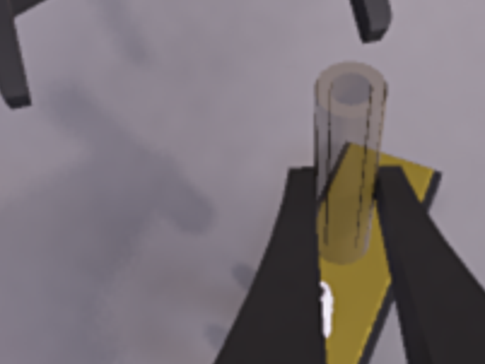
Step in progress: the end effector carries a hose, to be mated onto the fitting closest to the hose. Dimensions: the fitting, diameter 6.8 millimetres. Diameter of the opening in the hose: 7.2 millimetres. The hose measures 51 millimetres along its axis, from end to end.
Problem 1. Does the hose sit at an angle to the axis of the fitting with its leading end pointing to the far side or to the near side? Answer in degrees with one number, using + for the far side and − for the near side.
0

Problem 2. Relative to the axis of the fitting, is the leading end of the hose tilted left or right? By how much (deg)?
0°
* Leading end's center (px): (341, 240)
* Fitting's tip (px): (318, 291)
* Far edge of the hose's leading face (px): (341, 216)
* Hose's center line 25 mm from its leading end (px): (345, 176)
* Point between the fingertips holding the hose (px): (344, 183)
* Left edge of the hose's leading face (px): (312, 239)
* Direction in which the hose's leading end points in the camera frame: [0.01, 0.54, 0.84]
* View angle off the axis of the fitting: 27°
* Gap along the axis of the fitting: 24 mm
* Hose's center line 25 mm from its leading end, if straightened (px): (345, 176)
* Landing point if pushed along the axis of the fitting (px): (337, 290)
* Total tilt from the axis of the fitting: 0°
